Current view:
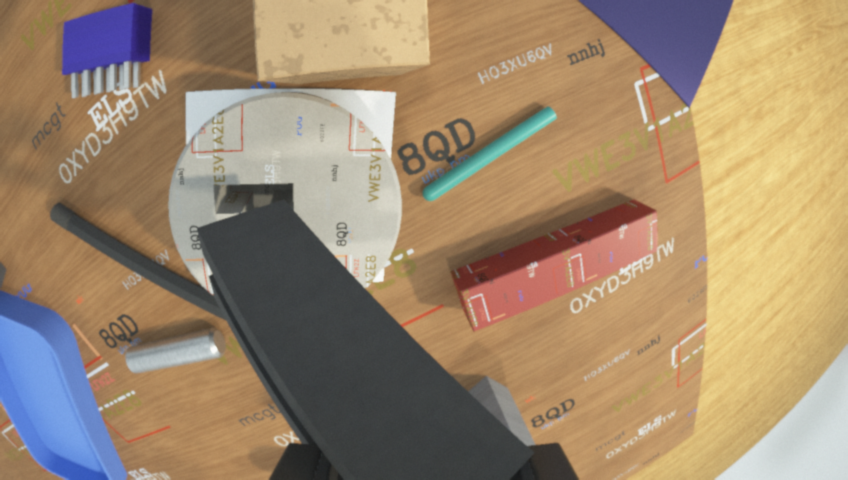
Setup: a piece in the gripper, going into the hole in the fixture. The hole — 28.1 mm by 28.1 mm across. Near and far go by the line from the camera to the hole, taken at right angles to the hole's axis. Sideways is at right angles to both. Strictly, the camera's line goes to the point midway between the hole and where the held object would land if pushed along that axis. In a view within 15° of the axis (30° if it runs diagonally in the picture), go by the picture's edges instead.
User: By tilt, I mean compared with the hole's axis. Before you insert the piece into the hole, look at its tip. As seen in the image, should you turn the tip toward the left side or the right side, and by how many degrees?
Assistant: The right side, 32.7 degrees
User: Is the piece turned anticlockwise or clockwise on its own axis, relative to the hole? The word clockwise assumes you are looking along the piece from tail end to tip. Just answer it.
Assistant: Anticlockwise
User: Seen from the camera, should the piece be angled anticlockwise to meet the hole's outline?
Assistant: No
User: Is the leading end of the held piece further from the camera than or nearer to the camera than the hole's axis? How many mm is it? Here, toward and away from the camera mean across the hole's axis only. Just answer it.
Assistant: Further, 1.1 mm
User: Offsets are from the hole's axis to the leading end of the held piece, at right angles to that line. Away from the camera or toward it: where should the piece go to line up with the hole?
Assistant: Toward it
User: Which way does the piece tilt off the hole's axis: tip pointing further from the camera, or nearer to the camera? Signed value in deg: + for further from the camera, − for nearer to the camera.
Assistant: -4.0
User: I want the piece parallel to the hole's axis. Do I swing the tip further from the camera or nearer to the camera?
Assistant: Further
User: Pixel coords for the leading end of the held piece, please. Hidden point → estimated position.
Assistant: [246, 250]
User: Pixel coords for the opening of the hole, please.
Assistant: [254, 223]
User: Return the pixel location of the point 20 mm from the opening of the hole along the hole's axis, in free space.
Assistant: [246, 246]
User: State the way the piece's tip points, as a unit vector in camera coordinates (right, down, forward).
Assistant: [-0.66, -0.55, 0.50]
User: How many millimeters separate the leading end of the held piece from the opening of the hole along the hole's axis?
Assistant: 20.1 mm
